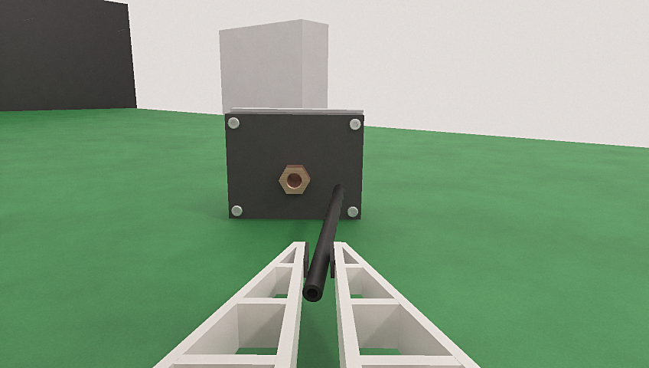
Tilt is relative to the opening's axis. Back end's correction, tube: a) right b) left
a
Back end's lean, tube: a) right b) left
b
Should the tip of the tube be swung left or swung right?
It should be swung left.
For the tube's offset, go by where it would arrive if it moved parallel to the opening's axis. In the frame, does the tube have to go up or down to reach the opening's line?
It has to go up in the frame.
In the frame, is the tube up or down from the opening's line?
It's down from the line in the frame.
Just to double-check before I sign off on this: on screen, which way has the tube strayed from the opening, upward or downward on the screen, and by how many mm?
Downward, 3.4 mm
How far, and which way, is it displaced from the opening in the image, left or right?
26.9 mm right
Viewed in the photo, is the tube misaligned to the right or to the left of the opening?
Right
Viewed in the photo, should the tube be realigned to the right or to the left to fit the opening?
Left
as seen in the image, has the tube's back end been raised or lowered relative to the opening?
it's been lowered.
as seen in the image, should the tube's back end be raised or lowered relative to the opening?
it should be raised.
